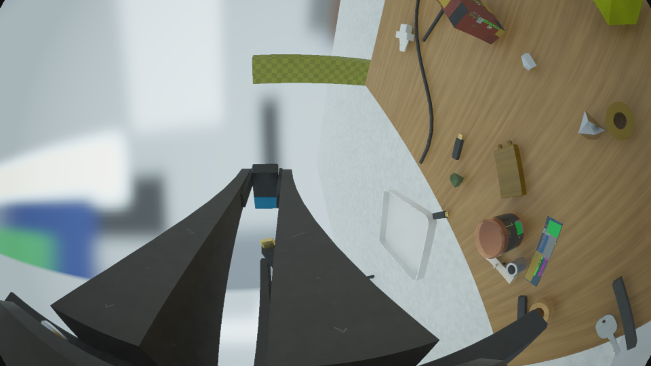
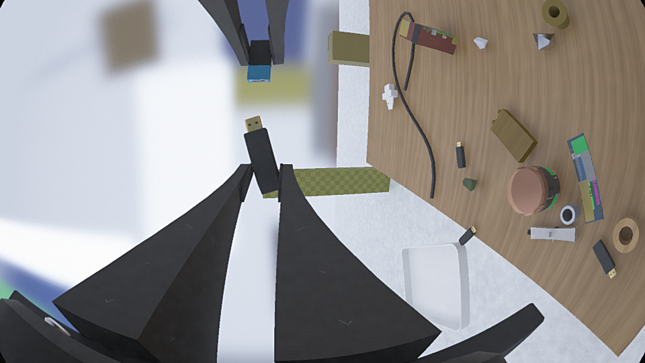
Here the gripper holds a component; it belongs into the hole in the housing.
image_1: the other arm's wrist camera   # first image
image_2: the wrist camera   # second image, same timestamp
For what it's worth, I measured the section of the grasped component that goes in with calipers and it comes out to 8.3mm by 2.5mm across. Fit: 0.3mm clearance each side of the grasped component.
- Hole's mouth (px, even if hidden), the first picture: (266, 204)
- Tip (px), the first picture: (266, 240)
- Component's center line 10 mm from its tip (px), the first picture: (271, 249)
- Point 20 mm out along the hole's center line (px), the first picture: (268, 227)
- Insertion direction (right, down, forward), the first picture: [0.13, -0.76, -0.63]
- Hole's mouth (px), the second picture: (258, 80)
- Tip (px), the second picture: (251, 117)
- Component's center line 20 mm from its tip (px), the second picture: (262, 156)
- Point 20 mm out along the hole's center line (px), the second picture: (256, 116)
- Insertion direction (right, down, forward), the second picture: [0.03, -0.99, -0.15]
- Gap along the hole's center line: 0.0214 m
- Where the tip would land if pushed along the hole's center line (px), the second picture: (254, 76)
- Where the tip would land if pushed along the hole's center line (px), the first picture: (263, 215)
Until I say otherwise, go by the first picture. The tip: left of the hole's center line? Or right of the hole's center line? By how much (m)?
0.0019 m left
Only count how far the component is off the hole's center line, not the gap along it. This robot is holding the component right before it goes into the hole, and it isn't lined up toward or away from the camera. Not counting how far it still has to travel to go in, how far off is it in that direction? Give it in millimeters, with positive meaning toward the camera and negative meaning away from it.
+7.7 mm
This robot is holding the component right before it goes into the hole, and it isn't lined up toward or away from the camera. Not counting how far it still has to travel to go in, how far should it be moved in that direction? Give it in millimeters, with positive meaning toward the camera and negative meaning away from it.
-7.7 mm
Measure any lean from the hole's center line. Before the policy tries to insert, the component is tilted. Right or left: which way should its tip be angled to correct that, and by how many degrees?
Right, 16 degrees
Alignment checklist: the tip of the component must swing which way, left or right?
right
